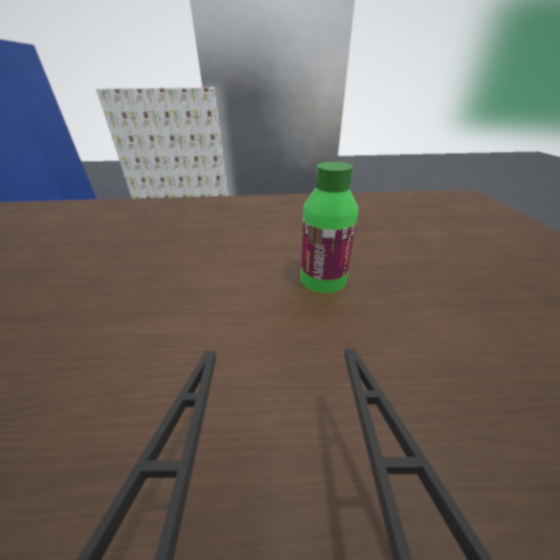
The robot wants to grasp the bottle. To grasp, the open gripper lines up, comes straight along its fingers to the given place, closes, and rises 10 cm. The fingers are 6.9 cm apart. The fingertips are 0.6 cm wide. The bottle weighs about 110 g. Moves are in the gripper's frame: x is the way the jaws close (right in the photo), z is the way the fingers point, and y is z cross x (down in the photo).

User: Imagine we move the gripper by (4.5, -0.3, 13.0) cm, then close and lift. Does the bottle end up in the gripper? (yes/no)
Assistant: yes

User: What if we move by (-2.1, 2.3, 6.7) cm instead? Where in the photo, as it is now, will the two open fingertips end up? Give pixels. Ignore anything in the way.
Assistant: (208, 305) and (296, 303)

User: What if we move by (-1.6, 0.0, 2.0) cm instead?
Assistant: (195, 327) and (311, 325)
